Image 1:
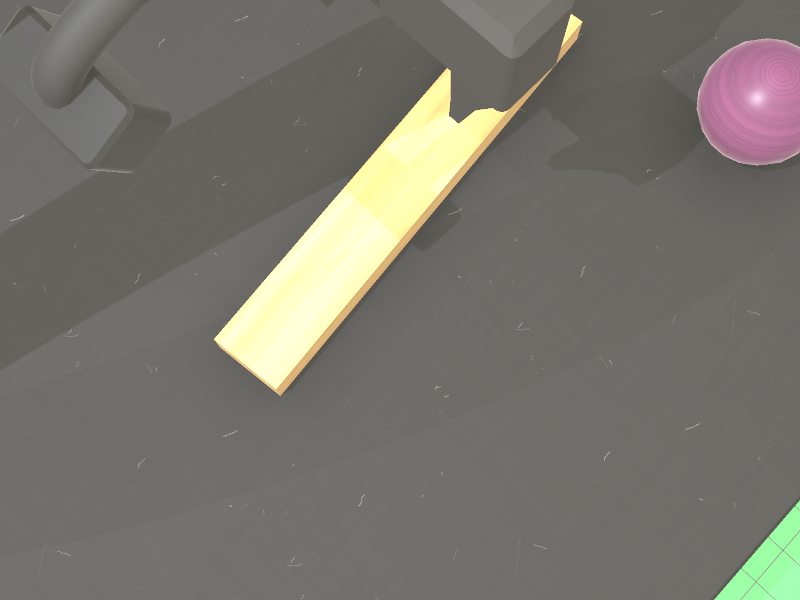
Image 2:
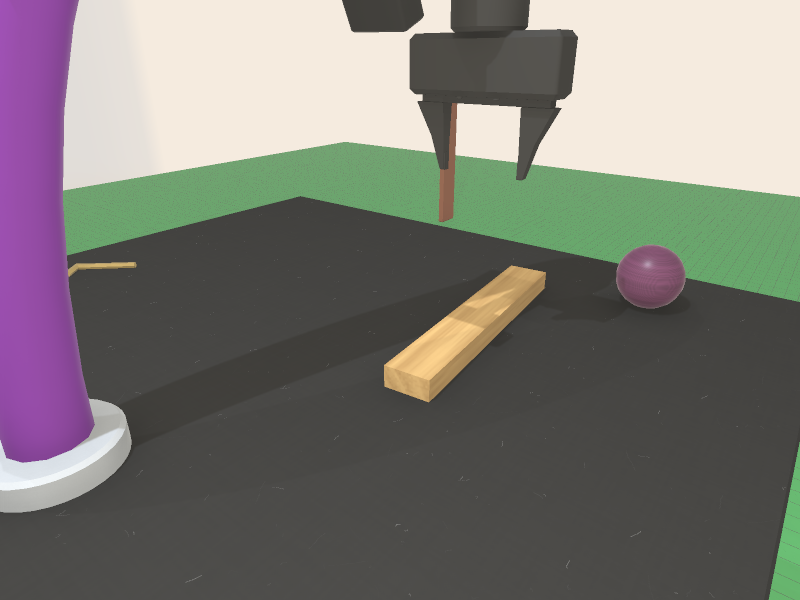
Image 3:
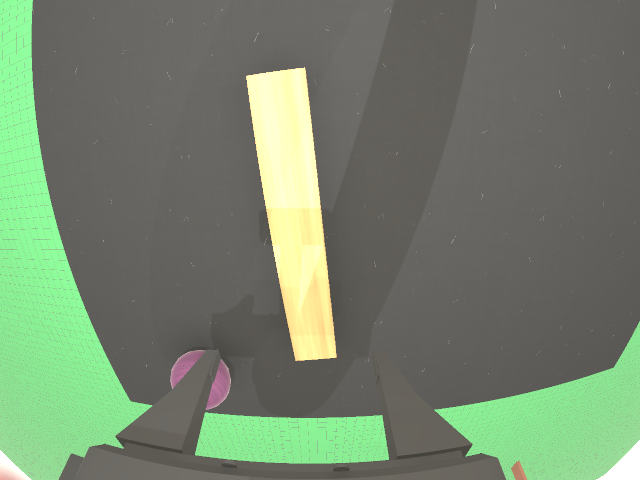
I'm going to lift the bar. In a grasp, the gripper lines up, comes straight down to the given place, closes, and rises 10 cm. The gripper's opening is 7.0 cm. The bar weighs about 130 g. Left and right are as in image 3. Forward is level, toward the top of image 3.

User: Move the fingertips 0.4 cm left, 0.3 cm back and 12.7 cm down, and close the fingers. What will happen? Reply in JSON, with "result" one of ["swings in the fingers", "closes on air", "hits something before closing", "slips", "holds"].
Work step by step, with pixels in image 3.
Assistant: Open fingertips: (254, 242) and (343, 242)
Their height above the table: 2.2 cm
Way in: clear.
Between the pads: nothing. They close 0.3 cm short of it.
Answer: {"result": "closes on air"}

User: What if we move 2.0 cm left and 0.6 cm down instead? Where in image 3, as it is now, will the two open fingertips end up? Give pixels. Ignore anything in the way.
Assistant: (183, 343) and (326, 348)

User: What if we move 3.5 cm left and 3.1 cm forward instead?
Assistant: (135, 296) and (290, 301)

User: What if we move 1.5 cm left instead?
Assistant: (189, 351) and (338, 356)

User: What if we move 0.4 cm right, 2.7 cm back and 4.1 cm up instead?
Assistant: (223, 458) and (386, 460)
